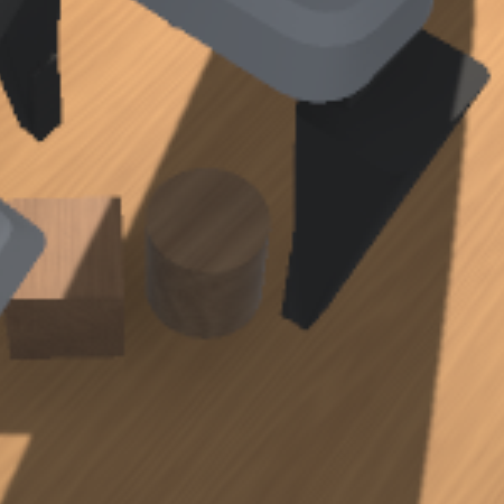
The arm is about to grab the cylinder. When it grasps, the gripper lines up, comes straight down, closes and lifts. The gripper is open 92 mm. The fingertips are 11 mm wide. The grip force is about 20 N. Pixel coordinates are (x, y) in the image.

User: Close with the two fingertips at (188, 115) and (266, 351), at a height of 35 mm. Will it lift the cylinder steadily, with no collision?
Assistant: Yes
